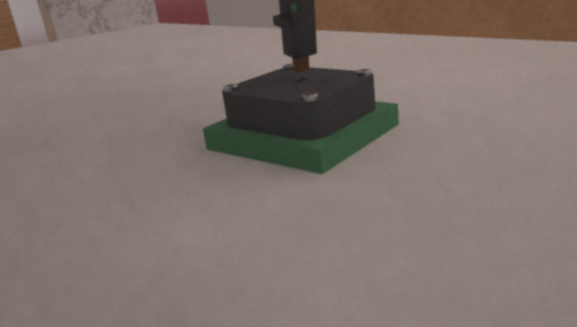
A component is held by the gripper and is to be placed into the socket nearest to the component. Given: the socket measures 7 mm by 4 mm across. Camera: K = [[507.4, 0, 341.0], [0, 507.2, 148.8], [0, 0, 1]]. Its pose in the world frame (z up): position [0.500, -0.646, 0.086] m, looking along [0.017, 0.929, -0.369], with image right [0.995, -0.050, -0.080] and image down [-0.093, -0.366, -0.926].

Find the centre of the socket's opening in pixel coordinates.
[299, 79]
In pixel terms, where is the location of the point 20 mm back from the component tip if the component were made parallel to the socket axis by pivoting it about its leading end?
[296, 24]
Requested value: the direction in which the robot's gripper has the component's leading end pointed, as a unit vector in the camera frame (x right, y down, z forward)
[0.02, 0.86, 0.51]
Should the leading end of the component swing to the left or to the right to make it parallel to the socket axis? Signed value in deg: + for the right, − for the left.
2
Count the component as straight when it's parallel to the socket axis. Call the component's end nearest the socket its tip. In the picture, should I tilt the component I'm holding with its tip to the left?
No
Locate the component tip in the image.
[301, 69]
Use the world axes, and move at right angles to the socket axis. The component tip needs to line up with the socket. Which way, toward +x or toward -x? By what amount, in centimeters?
0.12 cm -x
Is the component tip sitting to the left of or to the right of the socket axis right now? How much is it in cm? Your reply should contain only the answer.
0.13 cm right
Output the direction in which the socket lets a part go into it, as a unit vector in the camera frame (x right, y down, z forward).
[0.08, 0.93, 0.37]
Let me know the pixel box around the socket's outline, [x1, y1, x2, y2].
[291, 77, 307, 82]
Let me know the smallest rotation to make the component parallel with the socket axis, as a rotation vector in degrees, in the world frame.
[-9, -3, 0]
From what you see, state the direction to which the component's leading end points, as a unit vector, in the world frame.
[-0.05, 0.16, -0.99]
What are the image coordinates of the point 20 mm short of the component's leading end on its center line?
[298, 26]
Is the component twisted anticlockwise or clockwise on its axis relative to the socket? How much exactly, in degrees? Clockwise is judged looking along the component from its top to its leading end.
Hard to tell from this view: somewhere between 34° clockwise and 3° clockwise. A closer look or another angle would help.
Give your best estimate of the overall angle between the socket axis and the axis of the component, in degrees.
10
